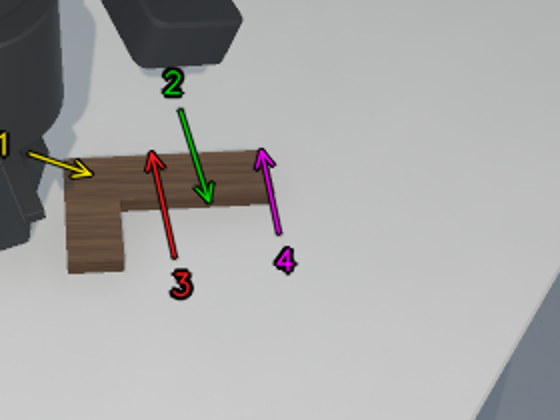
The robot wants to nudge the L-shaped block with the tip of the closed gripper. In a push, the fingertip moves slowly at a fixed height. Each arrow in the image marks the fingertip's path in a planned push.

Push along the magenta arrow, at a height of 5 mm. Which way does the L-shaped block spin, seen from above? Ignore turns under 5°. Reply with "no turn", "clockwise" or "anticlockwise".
anticlockwise
